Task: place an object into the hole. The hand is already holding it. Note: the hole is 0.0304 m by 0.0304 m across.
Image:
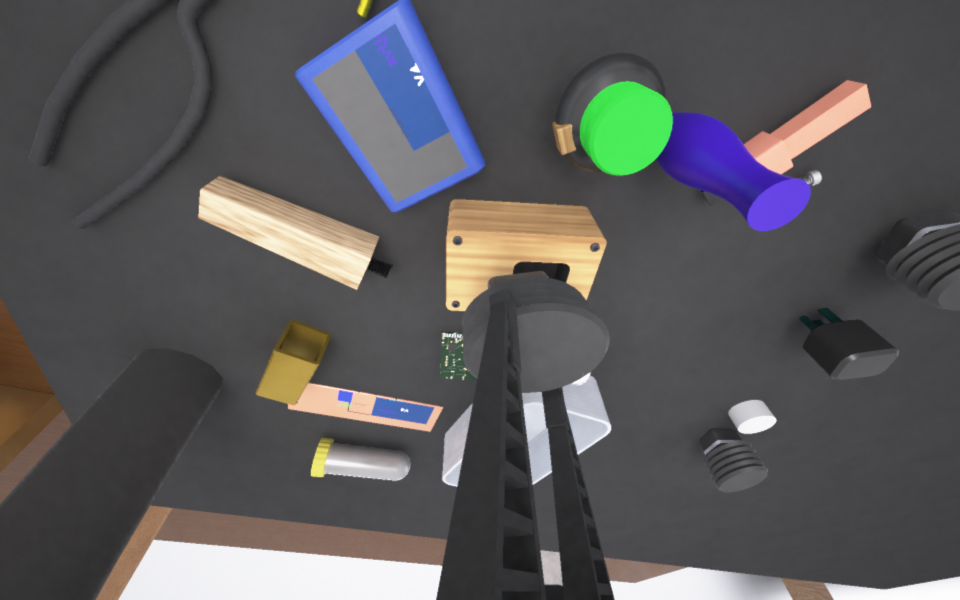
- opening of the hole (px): (538, 285)
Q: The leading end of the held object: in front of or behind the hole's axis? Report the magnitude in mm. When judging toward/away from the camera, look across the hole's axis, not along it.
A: in front, 6.4 mm
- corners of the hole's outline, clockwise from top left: (514, 261), (572, 263), (559, 306), (507, 304)
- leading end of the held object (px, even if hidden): (517, 298)
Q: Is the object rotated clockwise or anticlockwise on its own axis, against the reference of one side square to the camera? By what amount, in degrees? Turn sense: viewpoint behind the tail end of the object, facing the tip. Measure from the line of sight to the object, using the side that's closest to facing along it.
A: clockwise, 14 degrees
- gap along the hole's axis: 14.9 mm
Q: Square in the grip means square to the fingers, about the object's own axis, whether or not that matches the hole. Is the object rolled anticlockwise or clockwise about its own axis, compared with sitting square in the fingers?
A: clockwise
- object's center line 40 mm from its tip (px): (533, 341)
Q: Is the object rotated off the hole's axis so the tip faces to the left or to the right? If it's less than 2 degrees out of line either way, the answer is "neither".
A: left
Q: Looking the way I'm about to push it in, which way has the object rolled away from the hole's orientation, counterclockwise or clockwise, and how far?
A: Counterclockwise, 9°.
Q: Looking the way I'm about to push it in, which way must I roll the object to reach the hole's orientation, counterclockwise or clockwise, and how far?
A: Clockwise, 9°.
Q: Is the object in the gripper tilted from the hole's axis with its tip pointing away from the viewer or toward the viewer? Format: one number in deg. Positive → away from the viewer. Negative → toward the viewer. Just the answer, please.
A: 14
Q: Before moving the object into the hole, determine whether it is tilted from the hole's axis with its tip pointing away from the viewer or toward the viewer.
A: away
